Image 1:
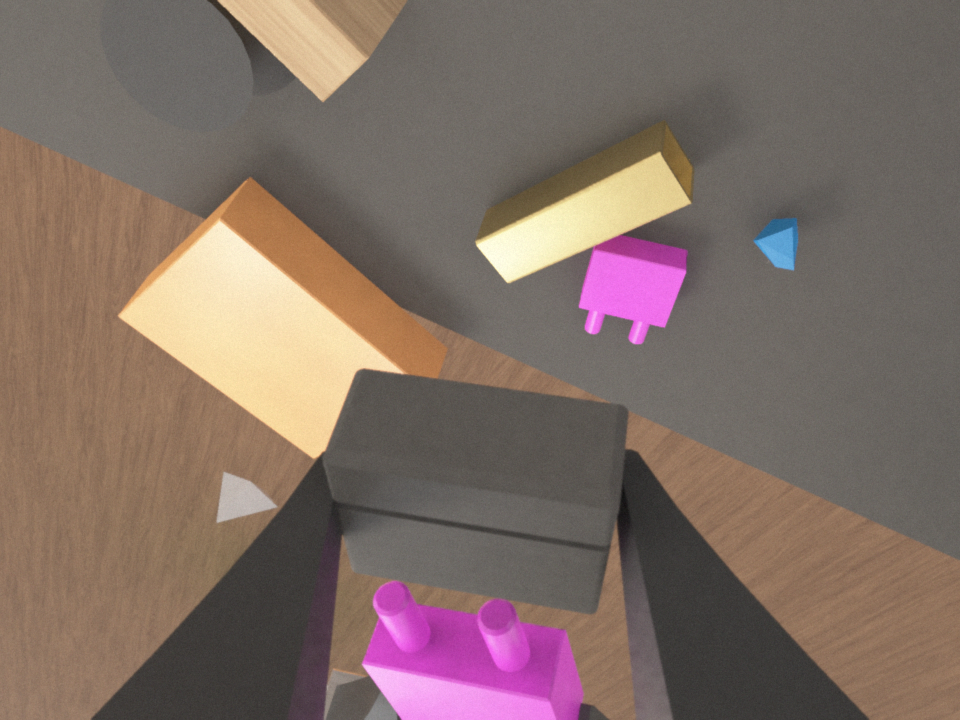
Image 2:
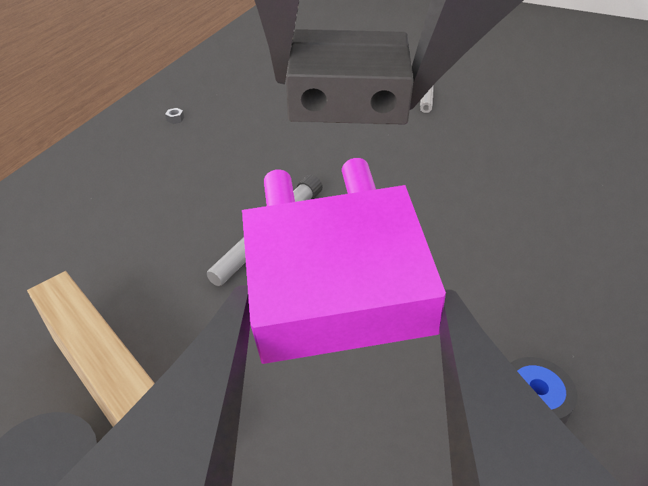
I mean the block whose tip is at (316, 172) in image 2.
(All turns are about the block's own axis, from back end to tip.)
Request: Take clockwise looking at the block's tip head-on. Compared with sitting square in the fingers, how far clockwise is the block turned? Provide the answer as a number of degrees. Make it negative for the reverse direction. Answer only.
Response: 3.0
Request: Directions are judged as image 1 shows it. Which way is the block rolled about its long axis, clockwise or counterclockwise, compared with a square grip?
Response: Clockwise
